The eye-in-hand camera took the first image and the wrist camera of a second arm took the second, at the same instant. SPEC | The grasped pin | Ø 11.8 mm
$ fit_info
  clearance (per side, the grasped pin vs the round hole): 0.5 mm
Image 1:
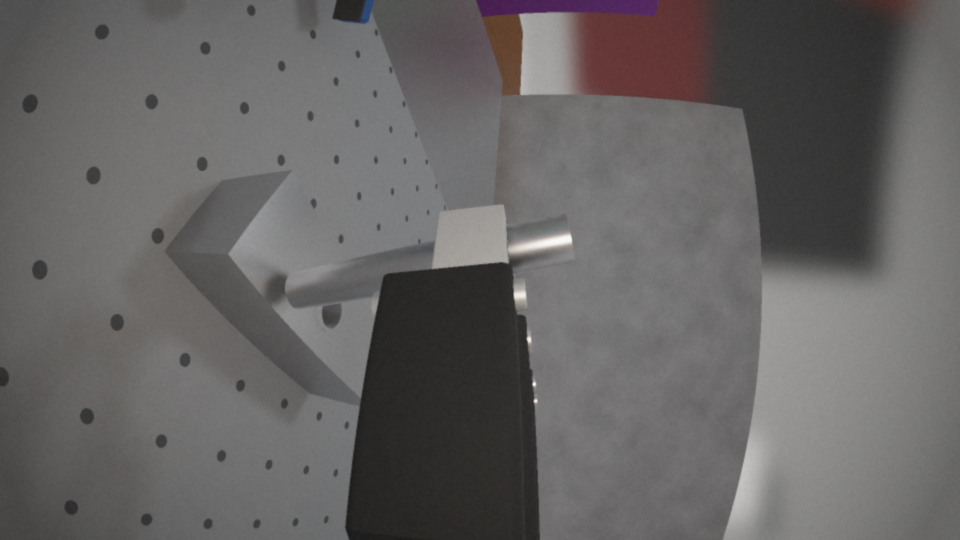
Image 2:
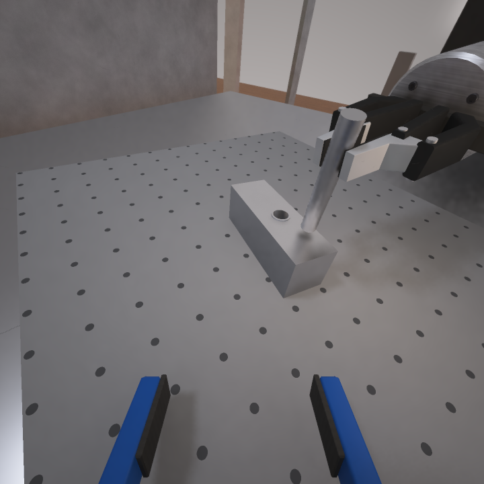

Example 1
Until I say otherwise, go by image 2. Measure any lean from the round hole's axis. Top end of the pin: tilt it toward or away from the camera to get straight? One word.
away
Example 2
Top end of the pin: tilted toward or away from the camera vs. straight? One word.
toward
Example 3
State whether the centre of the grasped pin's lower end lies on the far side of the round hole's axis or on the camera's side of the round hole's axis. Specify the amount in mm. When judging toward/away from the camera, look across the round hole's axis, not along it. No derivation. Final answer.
Camera's side, 11.2 mm
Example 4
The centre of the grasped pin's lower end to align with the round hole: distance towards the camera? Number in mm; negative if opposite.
-11.2
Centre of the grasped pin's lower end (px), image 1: (298, 291)
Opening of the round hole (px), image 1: (332, 311)
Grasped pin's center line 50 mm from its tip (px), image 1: (442, 262)
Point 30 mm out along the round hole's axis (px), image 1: (403, 320)
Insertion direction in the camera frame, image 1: [-0.97, -0.05, 0.24]
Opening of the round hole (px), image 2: (280, 214)
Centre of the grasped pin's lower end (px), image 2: (308, 226)
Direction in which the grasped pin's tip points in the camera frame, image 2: [-0.01, 0.57, 0.82]
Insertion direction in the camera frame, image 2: [-0.08, 0.73, 0.68]
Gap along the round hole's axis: 3.7 mm
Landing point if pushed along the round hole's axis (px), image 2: (307, 230)
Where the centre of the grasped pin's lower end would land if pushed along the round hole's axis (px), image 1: (289, 290)
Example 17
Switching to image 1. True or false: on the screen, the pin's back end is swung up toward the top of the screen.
True
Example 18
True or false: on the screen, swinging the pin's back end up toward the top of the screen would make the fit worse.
True
